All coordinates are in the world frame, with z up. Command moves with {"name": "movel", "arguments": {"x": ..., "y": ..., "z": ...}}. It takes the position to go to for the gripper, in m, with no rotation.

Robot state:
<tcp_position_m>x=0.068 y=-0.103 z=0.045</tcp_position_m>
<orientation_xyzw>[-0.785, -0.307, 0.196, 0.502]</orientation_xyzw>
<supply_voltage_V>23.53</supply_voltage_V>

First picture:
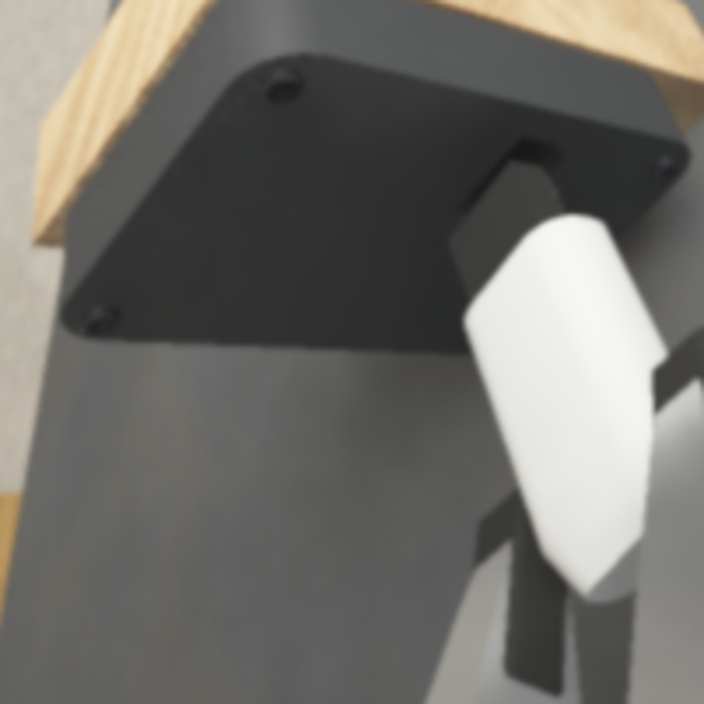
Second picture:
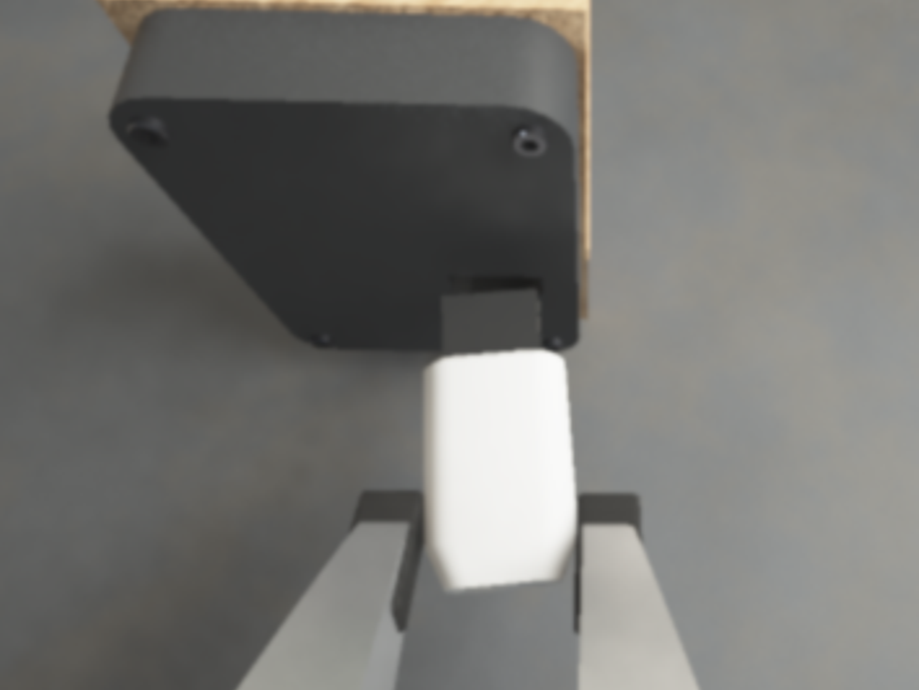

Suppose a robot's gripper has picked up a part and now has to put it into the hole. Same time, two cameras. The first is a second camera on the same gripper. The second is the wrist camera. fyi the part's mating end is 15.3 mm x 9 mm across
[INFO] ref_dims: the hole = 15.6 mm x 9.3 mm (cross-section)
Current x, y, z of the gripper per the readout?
x=0.068 y=-0.103 z=0.045
